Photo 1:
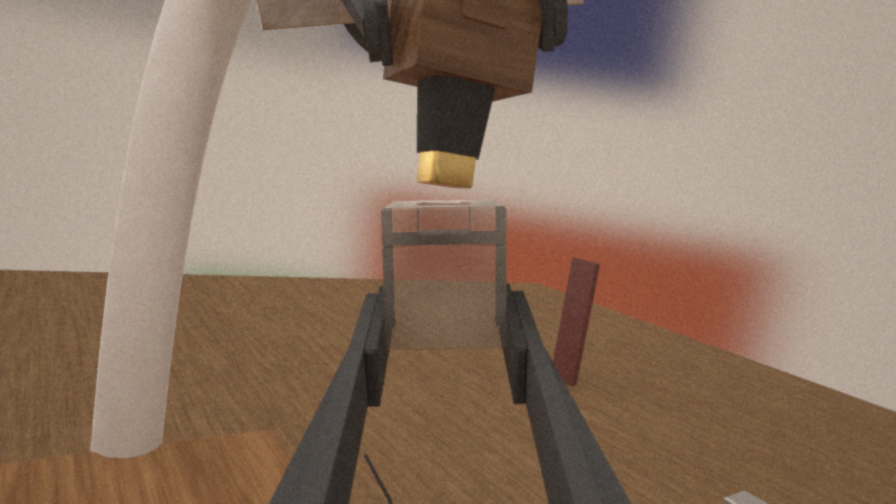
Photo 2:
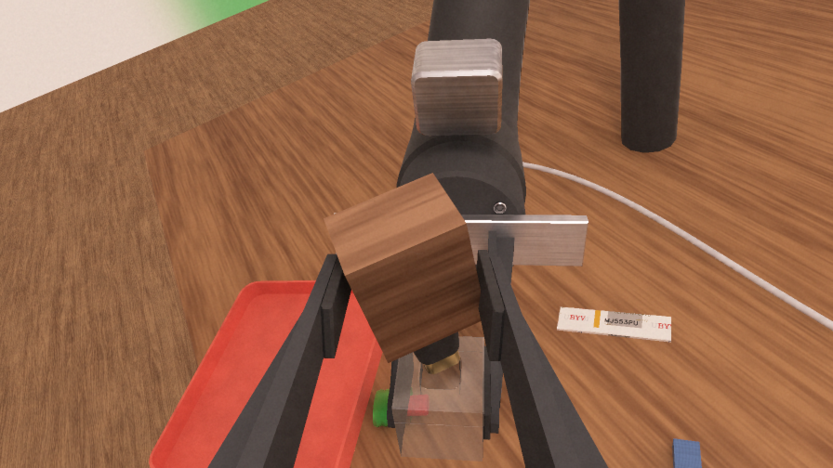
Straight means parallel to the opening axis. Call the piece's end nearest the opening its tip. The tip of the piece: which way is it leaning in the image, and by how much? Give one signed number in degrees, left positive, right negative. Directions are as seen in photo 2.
-8°

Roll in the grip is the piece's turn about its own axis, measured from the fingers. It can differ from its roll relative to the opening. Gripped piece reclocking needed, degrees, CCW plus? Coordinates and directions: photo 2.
-21°

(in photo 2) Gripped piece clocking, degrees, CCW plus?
+21°

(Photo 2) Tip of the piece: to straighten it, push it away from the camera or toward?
Toward

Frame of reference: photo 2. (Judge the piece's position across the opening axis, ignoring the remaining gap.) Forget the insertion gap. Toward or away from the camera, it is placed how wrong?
Too far away from the camera

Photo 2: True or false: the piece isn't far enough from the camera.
False

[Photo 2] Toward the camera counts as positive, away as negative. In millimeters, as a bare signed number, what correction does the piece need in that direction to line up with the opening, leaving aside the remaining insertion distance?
2

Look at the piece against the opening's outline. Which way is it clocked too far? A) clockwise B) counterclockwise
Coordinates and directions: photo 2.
B

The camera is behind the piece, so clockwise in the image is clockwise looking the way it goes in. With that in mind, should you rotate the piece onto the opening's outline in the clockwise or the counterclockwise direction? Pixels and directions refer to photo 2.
Rotate it in the clockwise direction.
